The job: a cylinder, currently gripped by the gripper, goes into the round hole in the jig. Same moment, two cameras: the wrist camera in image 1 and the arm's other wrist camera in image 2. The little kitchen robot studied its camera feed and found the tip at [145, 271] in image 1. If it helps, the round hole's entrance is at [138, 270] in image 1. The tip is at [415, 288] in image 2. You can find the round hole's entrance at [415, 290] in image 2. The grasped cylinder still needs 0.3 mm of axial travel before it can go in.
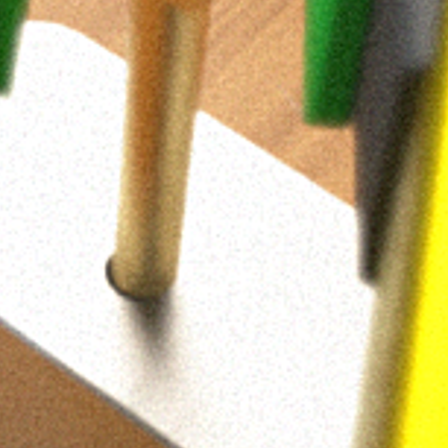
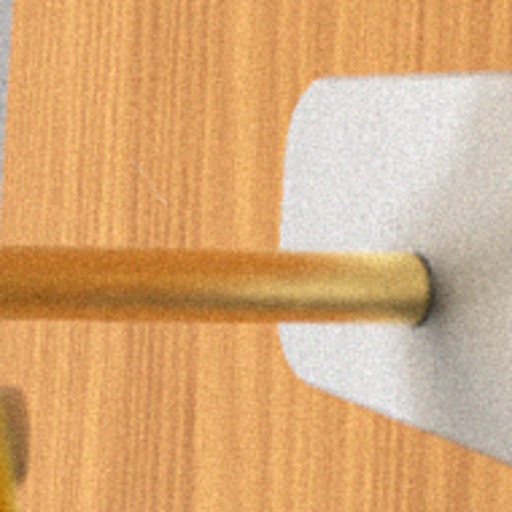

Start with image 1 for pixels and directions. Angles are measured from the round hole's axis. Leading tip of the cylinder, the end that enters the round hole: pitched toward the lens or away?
Away
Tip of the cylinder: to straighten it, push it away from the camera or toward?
Toward
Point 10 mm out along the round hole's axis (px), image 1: [145, 184]
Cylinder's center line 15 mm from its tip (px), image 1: [156, 148]
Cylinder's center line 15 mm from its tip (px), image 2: [207, 285]
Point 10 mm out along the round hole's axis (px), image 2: [276, 281]
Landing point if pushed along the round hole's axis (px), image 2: [419, 288]
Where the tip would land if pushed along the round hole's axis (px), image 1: [145, 273]
